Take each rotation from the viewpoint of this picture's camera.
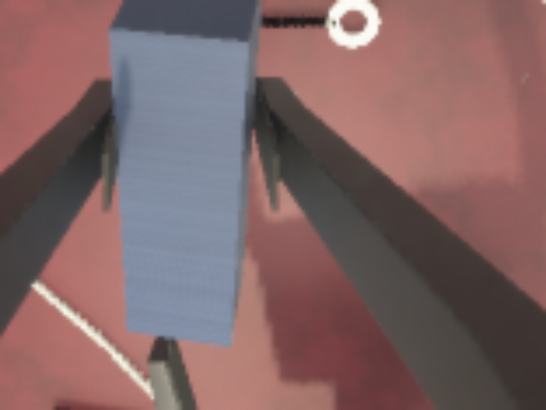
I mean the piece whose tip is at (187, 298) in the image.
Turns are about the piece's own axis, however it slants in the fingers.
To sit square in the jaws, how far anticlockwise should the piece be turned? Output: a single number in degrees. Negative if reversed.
10.5
